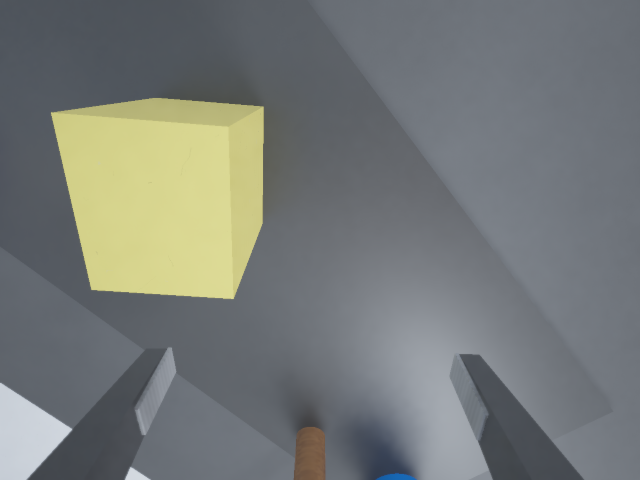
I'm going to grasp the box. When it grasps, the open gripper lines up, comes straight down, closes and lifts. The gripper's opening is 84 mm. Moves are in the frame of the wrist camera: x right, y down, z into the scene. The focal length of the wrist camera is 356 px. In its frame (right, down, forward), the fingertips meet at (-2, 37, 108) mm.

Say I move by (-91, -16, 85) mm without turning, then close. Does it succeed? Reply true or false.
false
